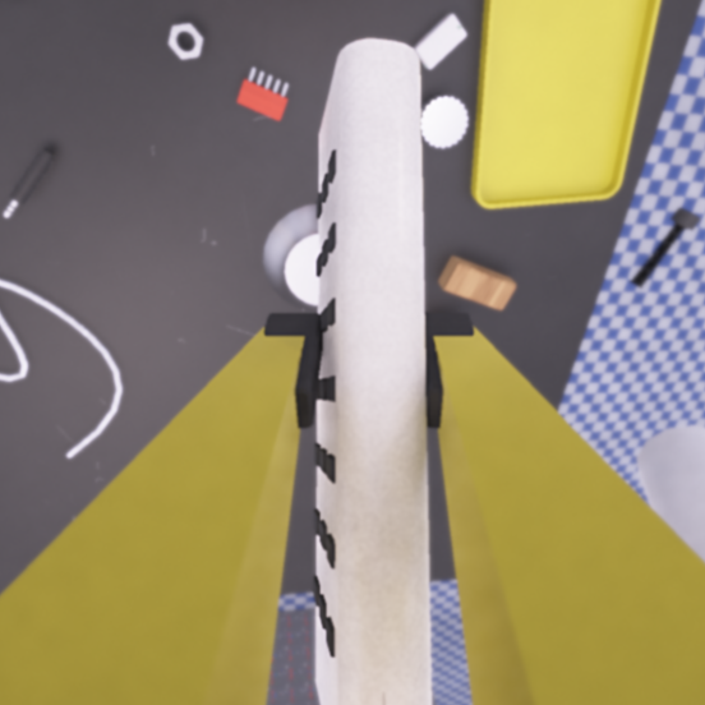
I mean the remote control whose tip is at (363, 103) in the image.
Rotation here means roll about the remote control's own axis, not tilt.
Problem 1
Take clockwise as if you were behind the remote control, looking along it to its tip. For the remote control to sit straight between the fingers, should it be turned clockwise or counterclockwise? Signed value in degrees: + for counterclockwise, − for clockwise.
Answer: +12
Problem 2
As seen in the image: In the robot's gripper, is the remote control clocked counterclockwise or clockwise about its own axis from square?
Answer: Clockwise
